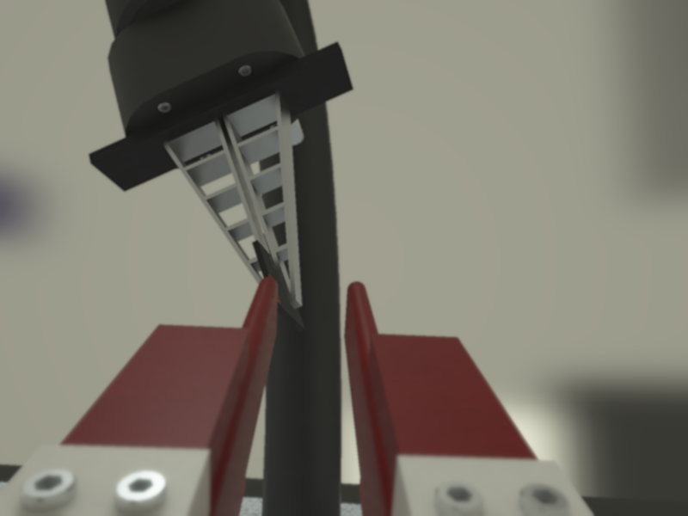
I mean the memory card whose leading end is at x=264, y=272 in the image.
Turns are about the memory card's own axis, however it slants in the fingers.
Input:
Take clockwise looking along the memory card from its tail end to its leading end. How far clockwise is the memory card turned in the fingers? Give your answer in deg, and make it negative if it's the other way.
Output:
0

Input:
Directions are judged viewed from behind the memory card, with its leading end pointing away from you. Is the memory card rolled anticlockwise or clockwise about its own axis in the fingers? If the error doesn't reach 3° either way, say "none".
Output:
none

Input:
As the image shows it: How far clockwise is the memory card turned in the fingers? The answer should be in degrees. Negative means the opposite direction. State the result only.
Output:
0
